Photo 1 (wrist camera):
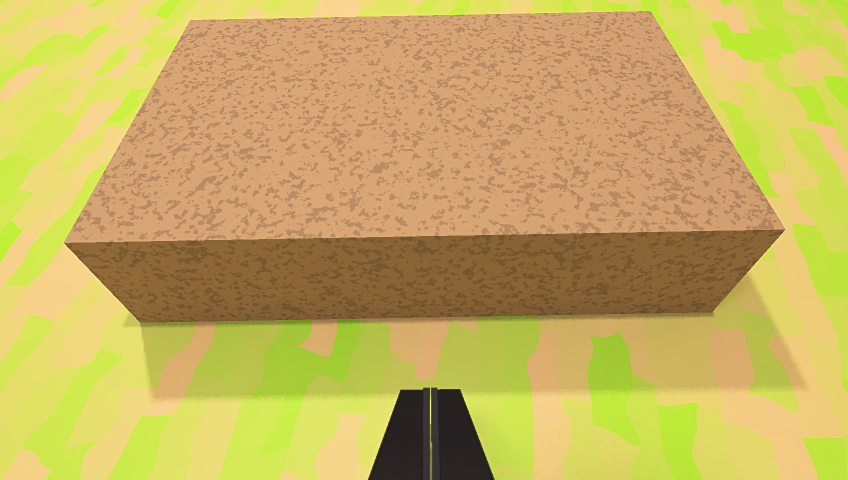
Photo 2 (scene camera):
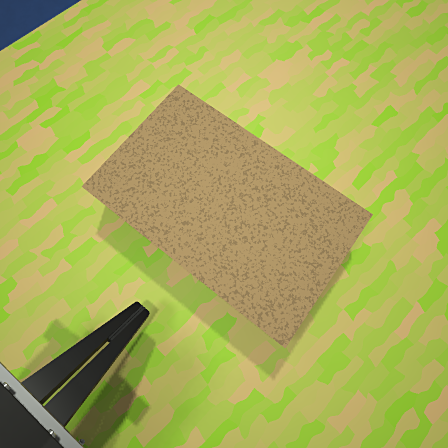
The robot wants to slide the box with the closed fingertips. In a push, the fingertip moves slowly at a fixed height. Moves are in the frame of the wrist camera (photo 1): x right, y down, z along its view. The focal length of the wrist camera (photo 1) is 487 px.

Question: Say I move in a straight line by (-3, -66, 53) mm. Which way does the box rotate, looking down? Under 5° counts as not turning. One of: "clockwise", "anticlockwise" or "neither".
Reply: neither

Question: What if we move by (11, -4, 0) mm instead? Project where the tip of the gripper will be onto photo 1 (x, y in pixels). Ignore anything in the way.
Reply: (475, 382)

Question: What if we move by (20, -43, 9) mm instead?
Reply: (505, 229)
